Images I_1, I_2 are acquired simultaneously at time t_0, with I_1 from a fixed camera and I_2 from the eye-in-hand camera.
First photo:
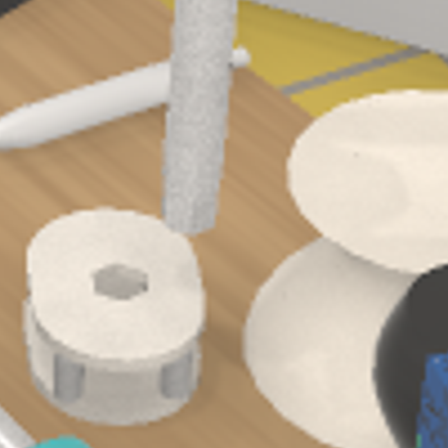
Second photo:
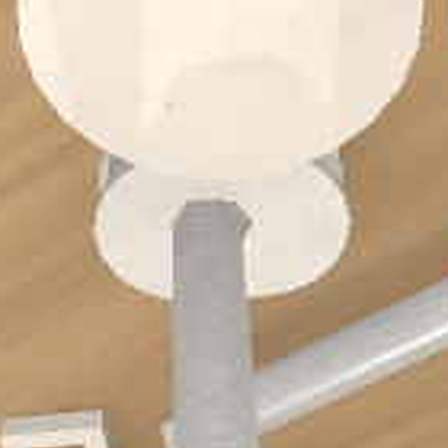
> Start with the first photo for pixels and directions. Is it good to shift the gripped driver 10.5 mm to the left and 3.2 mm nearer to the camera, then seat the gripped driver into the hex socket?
Not yet. Turn the gripped driver 2° anticlockwise, as seen from its rear end. Then make that move, and push it straight in.

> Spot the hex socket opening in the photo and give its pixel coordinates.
[119, 281]

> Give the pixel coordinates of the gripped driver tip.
[187, 219]

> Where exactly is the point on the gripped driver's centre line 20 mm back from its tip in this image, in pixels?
[195, 126]

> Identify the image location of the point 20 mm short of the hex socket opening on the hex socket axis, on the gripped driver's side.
[125, 188]

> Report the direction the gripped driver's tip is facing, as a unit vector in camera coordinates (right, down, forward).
[0.01, 0.80, 0.60]

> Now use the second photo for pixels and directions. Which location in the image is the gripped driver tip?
[206, 220]

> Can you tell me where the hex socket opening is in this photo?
[220, 224]

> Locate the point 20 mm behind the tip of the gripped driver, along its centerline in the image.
[210, 320]

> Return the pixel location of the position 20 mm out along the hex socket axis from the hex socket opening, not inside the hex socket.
[222, 317]

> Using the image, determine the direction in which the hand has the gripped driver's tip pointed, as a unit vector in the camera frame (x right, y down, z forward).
[0.00, -0.52, 0.86]

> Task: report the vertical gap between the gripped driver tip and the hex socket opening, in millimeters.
11.8

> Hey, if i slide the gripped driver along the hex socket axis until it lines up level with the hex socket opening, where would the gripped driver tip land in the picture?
[205, 168]

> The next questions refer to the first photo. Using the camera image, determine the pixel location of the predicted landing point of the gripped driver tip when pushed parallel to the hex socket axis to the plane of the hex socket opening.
[183, 274]
